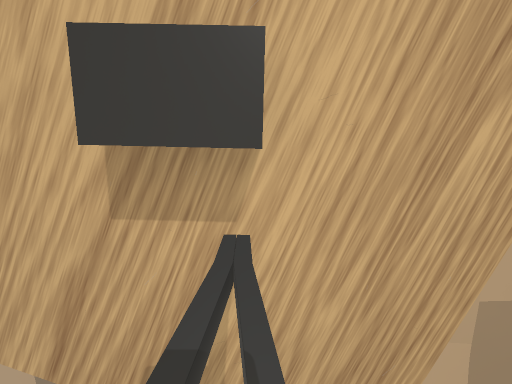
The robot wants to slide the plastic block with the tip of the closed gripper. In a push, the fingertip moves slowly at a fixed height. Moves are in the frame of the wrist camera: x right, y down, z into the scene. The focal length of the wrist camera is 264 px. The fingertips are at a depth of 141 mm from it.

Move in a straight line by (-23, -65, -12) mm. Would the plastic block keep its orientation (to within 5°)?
Yes.

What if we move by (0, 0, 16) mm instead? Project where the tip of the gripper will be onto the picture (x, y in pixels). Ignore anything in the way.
(238, 240)

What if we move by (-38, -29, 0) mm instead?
(166, 191)

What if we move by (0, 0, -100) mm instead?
(191, 374)

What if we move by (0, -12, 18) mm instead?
(239, 218)
